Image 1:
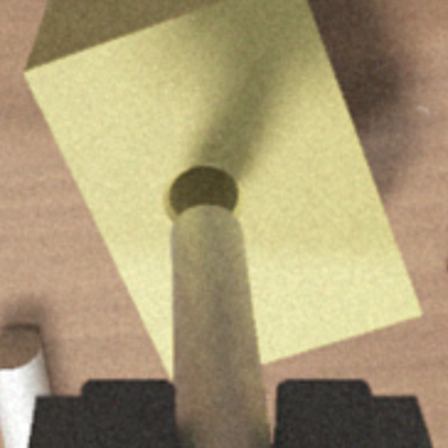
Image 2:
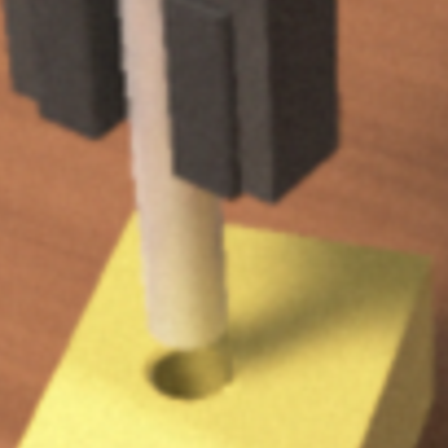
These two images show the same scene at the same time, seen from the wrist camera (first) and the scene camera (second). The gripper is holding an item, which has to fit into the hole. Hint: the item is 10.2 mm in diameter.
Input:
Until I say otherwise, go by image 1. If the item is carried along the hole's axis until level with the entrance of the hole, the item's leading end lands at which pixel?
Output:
(204, 200)
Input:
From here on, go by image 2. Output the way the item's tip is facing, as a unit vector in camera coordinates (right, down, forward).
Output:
[0.04, 0.68, 0.74]
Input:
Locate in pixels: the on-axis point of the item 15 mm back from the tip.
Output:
(181, 228)
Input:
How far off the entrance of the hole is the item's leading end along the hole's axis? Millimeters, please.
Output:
8 mm
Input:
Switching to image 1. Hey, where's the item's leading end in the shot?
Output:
(206, 235)
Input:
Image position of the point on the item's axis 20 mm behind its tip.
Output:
(215, 351)
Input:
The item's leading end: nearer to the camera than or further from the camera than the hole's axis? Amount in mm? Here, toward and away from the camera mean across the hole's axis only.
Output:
0 mm
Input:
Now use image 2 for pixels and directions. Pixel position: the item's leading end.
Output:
(188, 320)
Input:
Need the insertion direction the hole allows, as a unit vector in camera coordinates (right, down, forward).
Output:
[0.04, 0.70, 0.72]
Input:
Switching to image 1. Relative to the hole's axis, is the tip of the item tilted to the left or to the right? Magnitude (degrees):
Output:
1° left
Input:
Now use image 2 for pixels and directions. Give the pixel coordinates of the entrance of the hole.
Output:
(191, 368)
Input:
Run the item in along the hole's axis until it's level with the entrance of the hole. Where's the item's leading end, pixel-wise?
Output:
(191, 369)
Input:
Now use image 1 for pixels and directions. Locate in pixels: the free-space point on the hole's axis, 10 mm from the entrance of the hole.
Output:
(206, 245)
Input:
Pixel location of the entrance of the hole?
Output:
(204, 199)
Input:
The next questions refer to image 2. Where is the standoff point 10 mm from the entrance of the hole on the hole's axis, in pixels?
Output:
(187, 307)
